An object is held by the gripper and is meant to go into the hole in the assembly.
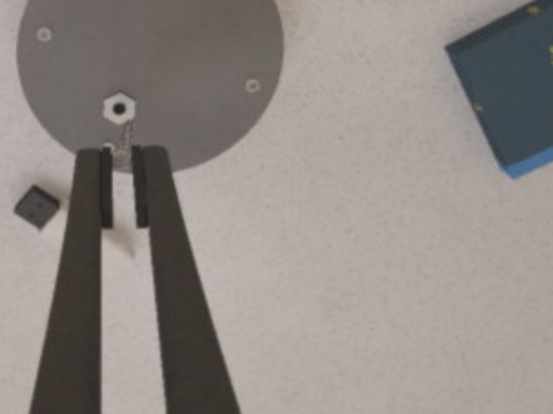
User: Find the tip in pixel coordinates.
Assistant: [128, 124]
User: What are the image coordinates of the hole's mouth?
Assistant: [119, 108]
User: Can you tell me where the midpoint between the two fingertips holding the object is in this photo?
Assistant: [121, 154]
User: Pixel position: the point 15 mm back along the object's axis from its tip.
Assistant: [125, 142]
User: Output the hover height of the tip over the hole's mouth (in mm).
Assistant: 8.3
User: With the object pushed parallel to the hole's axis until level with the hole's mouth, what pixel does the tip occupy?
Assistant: [127, 111]
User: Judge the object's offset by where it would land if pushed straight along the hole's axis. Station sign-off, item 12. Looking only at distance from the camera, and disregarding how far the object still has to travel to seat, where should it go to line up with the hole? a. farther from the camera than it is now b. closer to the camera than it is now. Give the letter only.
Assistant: b
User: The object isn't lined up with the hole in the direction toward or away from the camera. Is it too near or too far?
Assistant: Too far
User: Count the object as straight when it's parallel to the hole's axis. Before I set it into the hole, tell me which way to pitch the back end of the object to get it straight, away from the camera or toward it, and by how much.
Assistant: Away from the camera by 8.9°
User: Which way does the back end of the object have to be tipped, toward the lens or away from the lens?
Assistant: Away from the lens
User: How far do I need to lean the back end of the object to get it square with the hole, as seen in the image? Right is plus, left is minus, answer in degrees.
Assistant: 5.8°
